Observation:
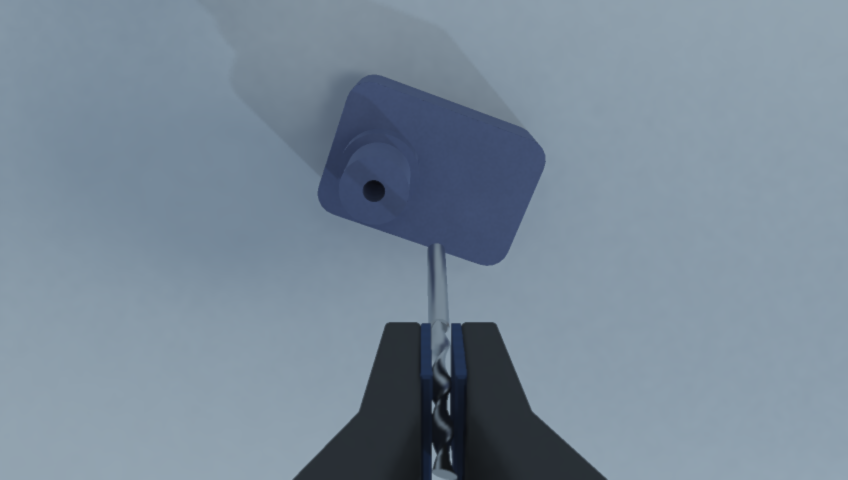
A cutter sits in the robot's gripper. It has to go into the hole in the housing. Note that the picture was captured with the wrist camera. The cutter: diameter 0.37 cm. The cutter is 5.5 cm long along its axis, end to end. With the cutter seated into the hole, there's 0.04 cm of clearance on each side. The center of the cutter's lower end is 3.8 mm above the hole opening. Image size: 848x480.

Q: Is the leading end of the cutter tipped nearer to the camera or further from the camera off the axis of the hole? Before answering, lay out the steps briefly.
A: If it were straight, the cutter would be seen about 20° from end-on
It's seen about 33° from end-on
Its back end leans 33 - 20 = 13° further from the camera, so its leading end points nearer to the camera
=> Nearer

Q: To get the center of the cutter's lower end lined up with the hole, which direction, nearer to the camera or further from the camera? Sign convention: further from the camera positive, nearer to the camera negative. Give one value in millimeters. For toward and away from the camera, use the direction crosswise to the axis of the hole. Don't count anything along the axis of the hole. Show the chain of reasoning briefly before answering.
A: Leading end at (436, 250), hole at (373, 191)
Gap along the axis ≈ 3.8 mm
Pushed straight in, it lands at (435, 243)
Its miss has a component of 47.0 px further from the camera
Scale that way ≈ 4.67 px/mm
Offset = 47.0 / 4.67 = 10.1 mm
=> -10.1

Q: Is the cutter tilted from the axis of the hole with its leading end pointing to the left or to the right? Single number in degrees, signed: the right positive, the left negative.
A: -2

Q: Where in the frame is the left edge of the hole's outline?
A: (362, 190)

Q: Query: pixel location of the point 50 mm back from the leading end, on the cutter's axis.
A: (443, 444)

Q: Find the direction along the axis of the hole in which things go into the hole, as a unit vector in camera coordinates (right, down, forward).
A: [0.00, -0.32, 0.95]

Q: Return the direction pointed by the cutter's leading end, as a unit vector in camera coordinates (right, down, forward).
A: [-0.01, -0.53, 0.85]
